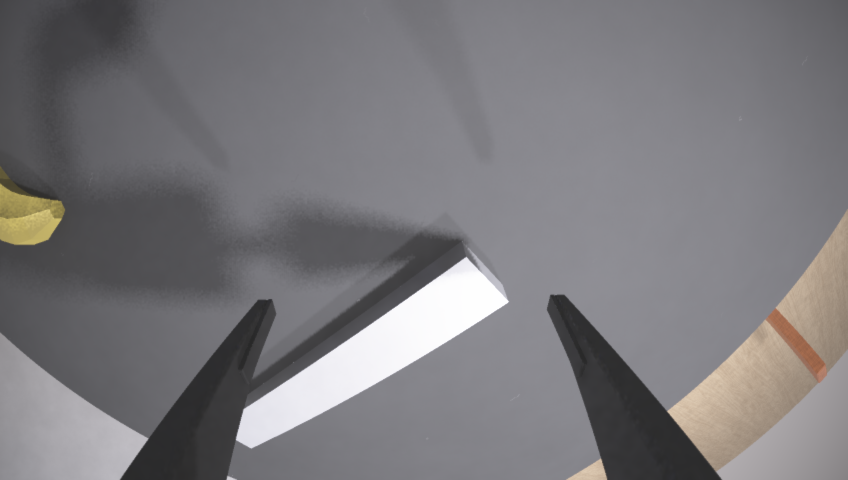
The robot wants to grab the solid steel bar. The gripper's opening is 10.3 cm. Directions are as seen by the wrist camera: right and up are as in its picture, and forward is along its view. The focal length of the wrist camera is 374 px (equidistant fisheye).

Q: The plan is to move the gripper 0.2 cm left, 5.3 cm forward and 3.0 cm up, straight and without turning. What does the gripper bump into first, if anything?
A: The table

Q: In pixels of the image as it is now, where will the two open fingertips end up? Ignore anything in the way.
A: [309, 229] and [510, 227]
